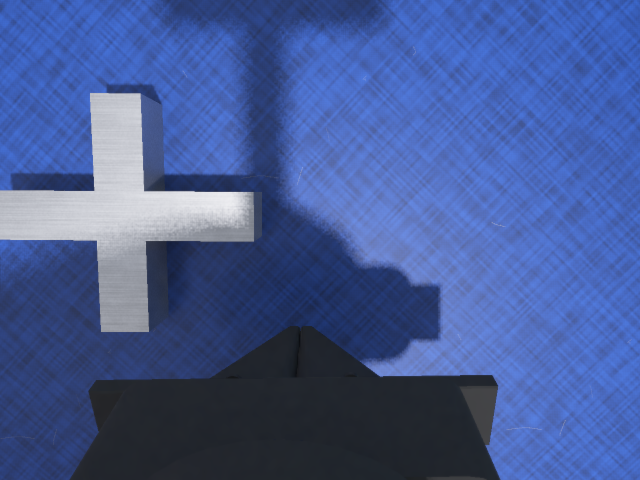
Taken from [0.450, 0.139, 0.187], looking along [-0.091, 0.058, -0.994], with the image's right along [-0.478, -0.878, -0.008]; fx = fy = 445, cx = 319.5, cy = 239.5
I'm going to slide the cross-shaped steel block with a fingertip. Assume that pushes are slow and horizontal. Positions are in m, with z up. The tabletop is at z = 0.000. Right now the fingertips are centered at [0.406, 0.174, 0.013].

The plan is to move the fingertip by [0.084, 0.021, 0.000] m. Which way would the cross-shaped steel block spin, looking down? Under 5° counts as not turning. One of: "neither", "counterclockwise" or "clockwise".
counterclockwise
